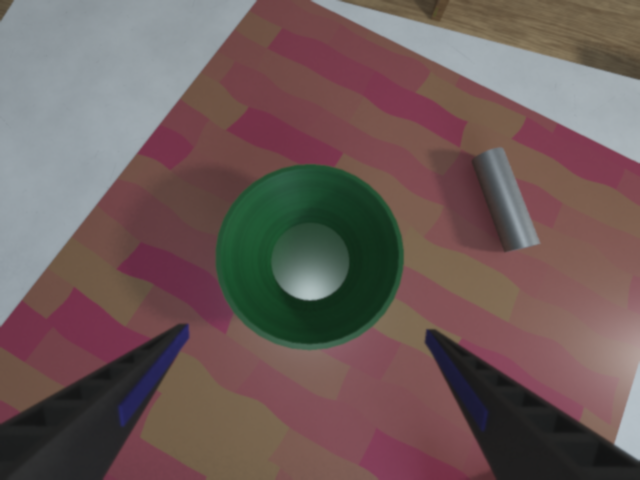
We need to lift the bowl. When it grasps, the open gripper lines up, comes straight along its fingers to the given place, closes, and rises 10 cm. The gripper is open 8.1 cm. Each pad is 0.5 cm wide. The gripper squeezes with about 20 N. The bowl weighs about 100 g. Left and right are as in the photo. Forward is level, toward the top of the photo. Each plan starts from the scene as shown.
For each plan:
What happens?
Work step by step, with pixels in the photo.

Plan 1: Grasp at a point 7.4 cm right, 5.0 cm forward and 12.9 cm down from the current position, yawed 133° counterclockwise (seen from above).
Open fingertips: (367, 217) and (437, 292)
Their height above the table: 0.8 cm
Way in: clear.
Between the pads: nothing. They close 1.0 cm to the side of it.
Answer: The fingers miss it, and close on air.

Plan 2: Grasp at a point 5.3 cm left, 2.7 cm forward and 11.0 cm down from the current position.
Open fingertips: (177, 279) and (292, 282)
Their height above the table: 2.7 cm
Way in: clear.
The fingers overlap it by 2.2 cm from their tips.
Width at the pads: 1.7 cm
Once gripped, the pads press on it about 30° from head-on.
Weight: about 100 g
Center of mass: (310, 257)
That's more twist than the pads can resist.
Answer: It swings in the fingers, since they grip too far from its center of mass.
